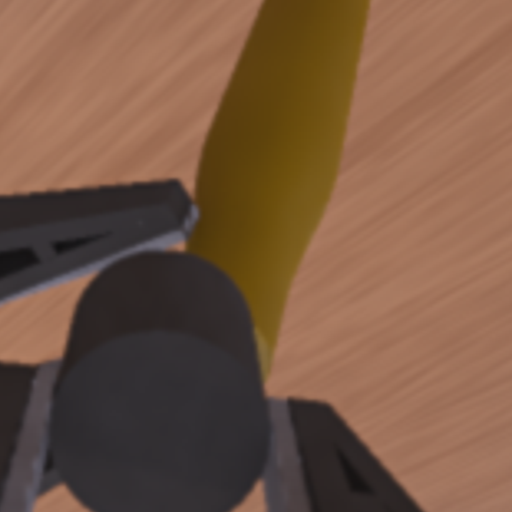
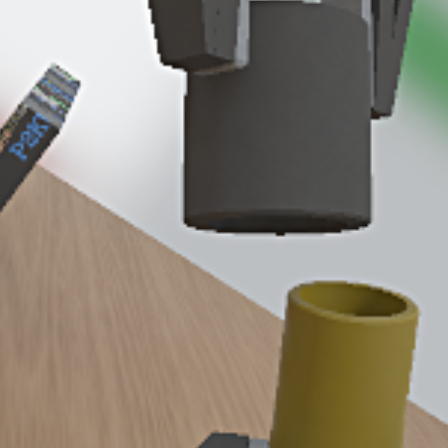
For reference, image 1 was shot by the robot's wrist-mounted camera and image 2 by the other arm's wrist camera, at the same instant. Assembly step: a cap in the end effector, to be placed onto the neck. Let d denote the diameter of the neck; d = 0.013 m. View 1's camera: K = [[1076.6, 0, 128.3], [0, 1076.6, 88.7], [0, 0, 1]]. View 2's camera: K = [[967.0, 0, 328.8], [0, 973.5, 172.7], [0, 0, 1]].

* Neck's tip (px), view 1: (210, 356)
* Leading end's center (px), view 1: (161, 334)
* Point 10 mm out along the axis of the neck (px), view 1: (190, 422)
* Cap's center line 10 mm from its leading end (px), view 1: (160, 381)
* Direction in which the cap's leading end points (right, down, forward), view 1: [0.04, -0.20, 0.98]
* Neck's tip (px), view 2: (353, 299)
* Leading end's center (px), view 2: (277, 225)
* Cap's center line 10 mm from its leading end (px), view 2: (278, 123)
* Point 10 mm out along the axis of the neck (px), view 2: (365, 198)
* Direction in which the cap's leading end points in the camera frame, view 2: [0.00, 0.99, -0.17]
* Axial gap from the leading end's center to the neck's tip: 6.3 mm
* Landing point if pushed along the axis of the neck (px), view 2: (270, 288)
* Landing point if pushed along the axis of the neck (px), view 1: (176, 296)
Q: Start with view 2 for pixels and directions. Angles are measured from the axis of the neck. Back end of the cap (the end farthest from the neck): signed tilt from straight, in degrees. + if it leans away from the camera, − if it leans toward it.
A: 19°
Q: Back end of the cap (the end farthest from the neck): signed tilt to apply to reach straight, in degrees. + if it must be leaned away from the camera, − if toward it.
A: -19°
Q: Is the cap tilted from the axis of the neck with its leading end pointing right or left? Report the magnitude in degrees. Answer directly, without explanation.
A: 7° right
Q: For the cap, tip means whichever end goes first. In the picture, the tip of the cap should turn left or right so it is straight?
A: left
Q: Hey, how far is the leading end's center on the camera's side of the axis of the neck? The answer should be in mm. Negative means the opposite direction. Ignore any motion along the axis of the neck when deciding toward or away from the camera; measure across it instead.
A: -0.4
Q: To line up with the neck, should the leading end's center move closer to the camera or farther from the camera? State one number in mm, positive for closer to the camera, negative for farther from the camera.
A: 0.4
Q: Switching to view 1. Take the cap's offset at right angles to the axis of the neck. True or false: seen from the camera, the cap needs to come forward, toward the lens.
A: False
